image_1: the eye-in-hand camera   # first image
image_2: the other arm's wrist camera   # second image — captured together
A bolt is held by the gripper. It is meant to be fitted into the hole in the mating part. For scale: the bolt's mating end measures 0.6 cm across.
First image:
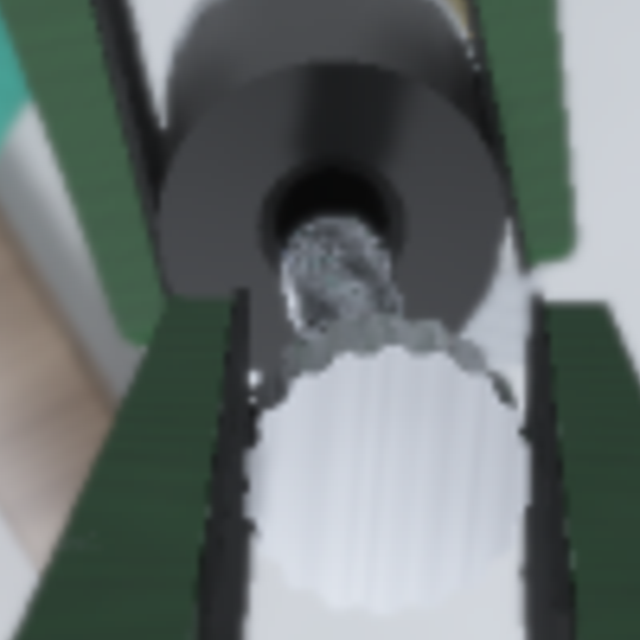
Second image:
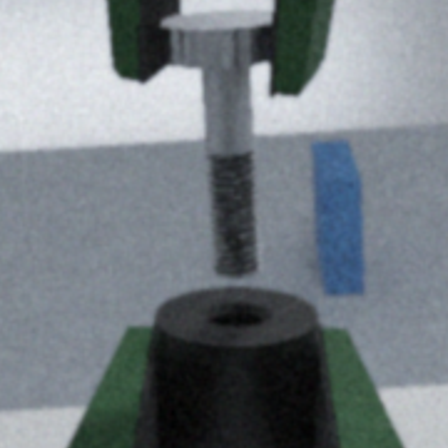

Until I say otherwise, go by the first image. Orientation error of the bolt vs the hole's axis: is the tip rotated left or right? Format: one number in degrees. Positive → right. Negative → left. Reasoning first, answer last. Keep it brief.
Tip at [334, 264]
20 mm back along its center line: [369, 404]
If it were straight, that would be at [345, 402]
The difference has a component of 23.2 px right
At about 19.64 px/mm, that's 23.2 / 19.64 = 1.2 mm
Its tail end leans asin(1.2 / 20) = 3° that way, so its tip points left
Answer: -3
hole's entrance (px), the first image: [332, 227]
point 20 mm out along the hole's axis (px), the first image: [343, 359]
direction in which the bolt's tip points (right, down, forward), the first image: [-0.10, -0.41, 0.91]
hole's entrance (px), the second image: [236, 314]
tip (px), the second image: [237, 271]
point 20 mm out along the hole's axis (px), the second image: [237, 153]
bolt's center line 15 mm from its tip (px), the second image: [230, 148]
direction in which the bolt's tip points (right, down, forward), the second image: [0.05, 0.92, 0.39]
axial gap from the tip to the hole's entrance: 5.5 mm
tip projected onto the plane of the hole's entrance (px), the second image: [237, 314]
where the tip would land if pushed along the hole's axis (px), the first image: [331, 230]
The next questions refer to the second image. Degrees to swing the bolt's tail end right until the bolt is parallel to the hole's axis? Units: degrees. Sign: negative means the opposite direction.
3
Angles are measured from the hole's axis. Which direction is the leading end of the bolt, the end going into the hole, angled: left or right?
right
